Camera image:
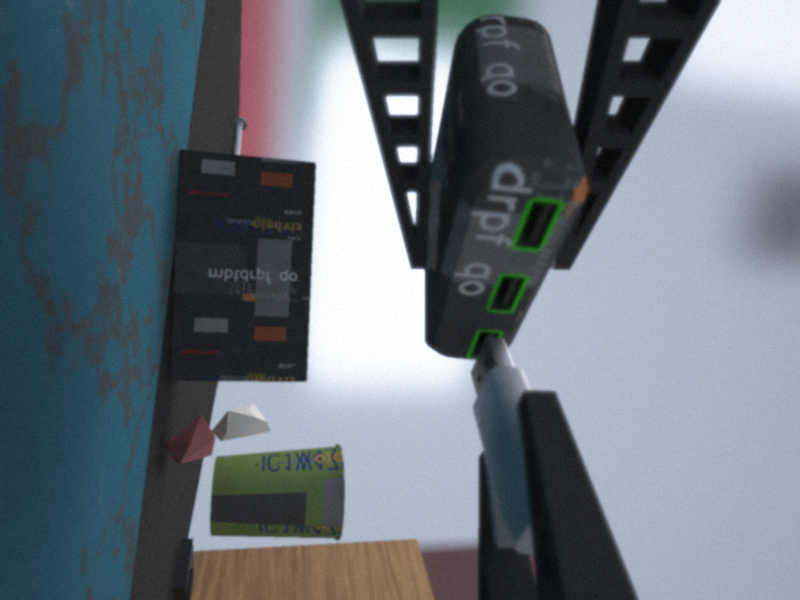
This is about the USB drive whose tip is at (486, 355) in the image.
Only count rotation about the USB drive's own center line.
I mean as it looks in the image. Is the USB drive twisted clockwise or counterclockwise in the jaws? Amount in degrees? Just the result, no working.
Clockwise, 9°
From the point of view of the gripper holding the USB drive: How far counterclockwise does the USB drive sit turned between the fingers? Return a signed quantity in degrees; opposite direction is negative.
-9
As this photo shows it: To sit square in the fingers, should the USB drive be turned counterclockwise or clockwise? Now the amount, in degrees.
Counterclockwise, 9°
